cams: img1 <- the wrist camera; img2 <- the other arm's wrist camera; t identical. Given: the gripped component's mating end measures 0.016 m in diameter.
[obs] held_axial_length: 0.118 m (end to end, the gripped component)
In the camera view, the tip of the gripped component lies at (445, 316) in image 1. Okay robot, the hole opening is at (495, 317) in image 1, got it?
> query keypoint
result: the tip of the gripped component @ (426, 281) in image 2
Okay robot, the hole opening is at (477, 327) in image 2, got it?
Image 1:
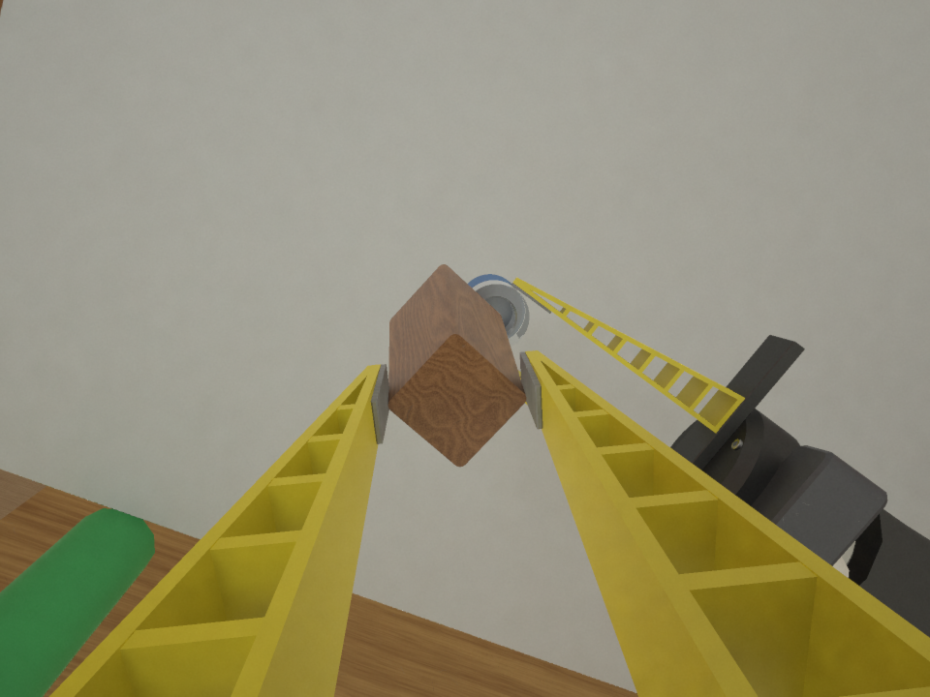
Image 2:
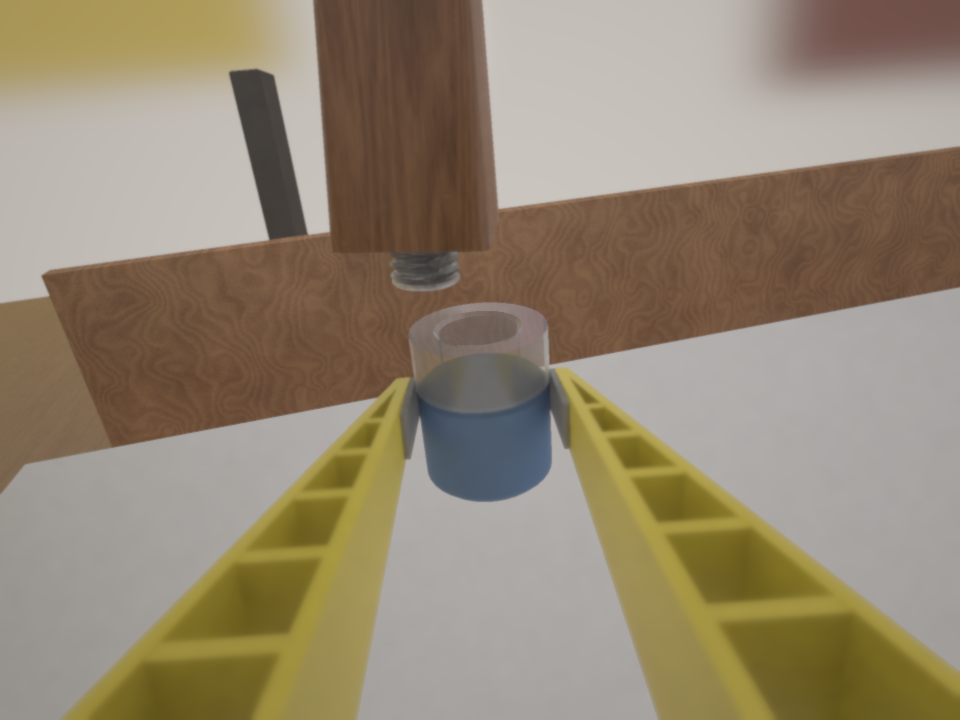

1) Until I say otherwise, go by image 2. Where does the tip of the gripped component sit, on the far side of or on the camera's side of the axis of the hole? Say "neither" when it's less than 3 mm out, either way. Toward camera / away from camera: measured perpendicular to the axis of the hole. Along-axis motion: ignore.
far side
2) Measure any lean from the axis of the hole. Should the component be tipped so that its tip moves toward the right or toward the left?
Its tip should move toward the right.
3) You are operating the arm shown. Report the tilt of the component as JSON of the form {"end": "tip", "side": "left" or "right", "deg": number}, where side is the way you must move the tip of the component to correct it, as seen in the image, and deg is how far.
{"end": "tip", "side": "right", "deg": 3}
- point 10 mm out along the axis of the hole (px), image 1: (498, 322)
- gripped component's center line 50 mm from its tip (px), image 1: (448, 339)
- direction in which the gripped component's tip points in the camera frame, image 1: [-0.07, -0.19, 0.98]
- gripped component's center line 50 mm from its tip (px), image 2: (407, 34)
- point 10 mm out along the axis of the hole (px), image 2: (473, 280)
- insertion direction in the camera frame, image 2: [0.07, 0.90, 0.42]
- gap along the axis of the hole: 5 mm
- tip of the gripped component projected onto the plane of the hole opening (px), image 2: (428, 301)
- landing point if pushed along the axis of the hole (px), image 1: (445, 314)
